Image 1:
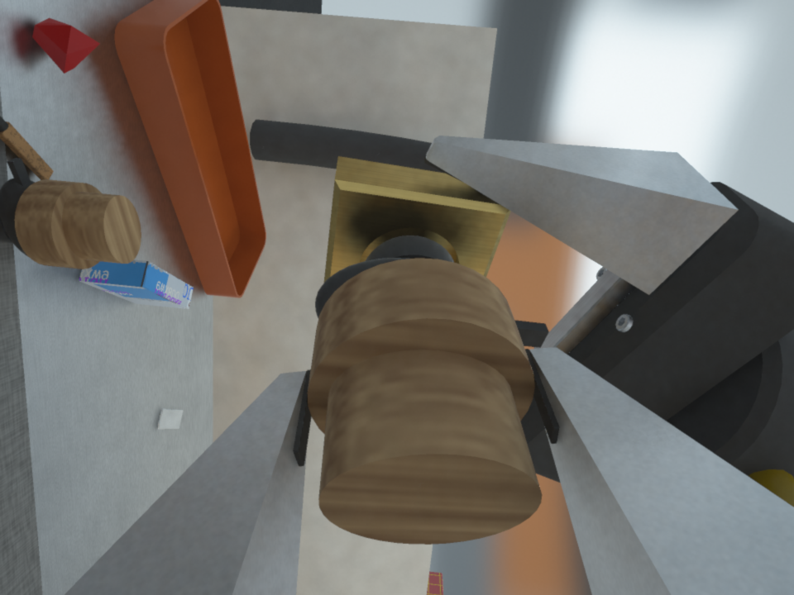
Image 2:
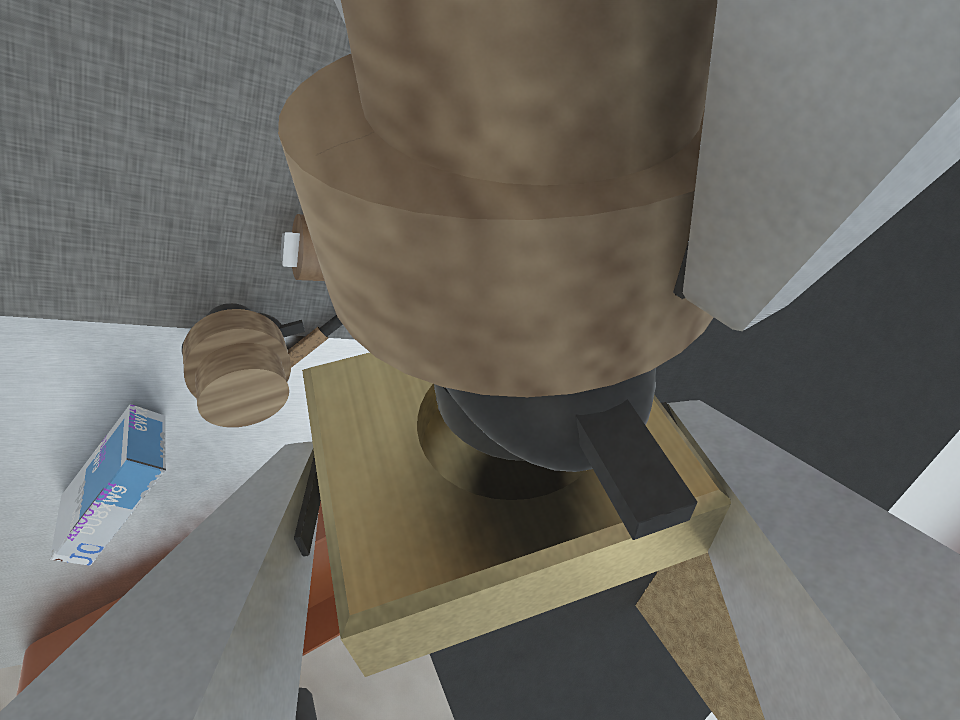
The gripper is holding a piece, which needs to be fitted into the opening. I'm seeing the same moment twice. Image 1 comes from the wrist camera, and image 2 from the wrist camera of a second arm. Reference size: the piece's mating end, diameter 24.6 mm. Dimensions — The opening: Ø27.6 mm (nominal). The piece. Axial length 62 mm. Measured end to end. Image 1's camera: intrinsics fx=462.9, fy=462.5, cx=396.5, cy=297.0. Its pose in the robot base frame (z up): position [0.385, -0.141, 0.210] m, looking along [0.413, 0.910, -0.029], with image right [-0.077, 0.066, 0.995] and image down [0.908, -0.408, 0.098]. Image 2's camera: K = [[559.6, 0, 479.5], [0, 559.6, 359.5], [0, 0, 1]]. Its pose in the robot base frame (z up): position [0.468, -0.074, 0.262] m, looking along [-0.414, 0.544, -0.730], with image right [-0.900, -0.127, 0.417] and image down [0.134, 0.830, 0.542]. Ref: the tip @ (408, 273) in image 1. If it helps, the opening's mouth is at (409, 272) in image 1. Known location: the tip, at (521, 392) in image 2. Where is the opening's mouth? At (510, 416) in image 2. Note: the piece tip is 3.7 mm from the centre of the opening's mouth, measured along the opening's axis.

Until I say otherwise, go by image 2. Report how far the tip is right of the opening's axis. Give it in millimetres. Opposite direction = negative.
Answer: 1.7
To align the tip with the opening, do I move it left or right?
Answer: left
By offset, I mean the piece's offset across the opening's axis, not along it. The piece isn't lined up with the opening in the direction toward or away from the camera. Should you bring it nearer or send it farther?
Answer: Nearer
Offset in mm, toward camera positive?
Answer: -1.5 mm
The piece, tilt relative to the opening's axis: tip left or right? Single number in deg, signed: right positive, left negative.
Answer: 0
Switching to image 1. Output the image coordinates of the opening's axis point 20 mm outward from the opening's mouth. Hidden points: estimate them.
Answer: (414, 320)
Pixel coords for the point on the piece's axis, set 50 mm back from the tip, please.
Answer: (425, 438)
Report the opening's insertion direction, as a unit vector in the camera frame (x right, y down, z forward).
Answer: [-0.04, -0.62, 0.78]
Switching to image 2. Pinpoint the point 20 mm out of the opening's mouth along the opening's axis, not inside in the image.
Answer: (509, 313)
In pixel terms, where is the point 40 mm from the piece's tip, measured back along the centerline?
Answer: (522, 111)
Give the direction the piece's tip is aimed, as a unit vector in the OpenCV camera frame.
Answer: [0.05, 0.70, 0.72]
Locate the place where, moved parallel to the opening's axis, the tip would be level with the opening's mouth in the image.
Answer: (521, 409)
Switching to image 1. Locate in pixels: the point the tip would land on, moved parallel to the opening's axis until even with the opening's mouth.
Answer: (407, 265)
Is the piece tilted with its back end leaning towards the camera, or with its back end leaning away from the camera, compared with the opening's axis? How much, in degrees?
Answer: away, 1 degree
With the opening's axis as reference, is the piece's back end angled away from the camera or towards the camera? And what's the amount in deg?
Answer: away, 1 degree
